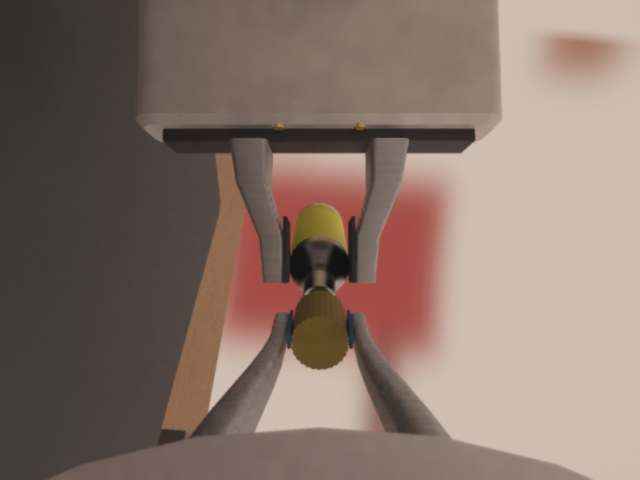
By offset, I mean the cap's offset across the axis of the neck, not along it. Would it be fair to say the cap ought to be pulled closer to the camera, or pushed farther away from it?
pushed

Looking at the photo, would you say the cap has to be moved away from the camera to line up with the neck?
Yes

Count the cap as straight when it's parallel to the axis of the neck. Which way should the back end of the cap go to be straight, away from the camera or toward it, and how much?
Away from the camera, 8 degrees.

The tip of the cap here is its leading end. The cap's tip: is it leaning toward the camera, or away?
away

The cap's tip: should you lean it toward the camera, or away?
toward
